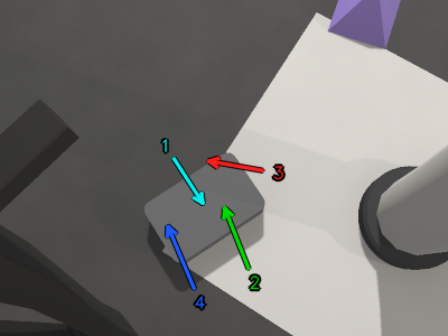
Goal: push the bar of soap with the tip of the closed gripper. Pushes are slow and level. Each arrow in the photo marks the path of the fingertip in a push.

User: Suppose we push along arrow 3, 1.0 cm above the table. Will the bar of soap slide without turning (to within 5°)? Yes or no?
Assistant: No
